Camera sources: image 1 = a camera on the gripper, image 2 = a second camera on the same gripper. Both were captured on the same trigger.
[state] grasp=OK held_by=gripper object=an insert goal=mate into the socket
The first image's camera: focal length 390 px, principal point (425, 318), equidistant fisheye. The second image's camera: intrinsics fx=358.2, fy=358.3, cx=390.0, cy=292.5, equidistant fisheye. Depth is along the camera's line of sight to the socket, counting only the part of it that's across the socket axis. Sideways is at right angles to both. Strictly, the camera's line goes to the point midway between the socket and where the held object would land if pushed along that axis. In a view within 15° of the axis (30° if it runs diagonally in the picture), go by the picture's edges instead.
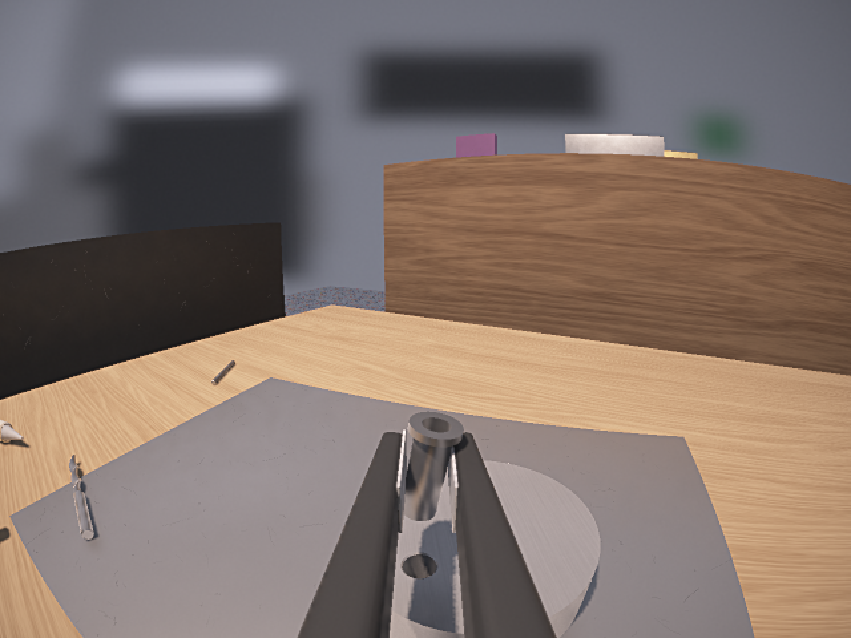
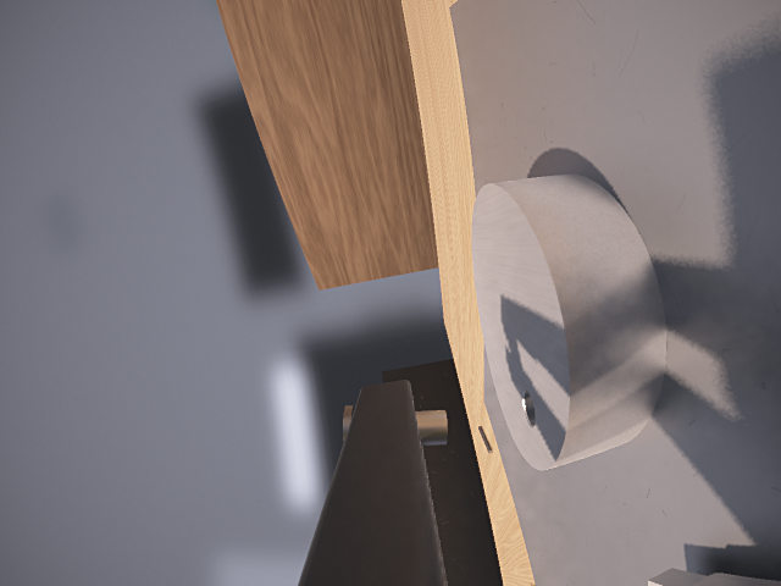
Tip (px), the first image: (418, 509)
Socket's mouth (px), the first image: (419, 565)
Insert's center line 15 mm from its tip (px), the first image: (428, 463)
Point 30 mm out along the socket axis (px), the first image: (418, 489)
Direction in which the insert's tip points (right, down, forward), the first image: [-0.17, 0.96, 0.23]
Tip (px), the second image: (445, 427)
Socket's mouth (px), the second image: (528, 408)
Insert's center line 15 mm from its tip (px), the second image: (388, 429)
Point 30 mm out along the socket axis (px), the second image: (419, 431)
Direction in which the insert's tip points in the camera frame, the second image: [1.00, -0.02, -0.01]
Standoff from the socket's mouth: 23.1 mm
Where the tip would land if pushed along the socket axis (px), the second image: (528, 409)
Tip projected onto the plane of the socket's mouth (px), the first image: (419, 565)
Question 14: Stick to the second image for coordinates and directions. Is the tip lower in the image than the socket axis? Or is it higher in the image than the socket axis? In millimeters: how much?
0.1 mm lower
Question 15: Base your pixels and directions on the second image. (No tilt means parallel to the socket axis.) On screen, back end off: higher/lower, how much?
Higher, 8°
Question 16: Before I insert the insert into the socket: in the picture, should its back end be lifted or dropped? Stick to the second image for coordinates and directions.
Dropped
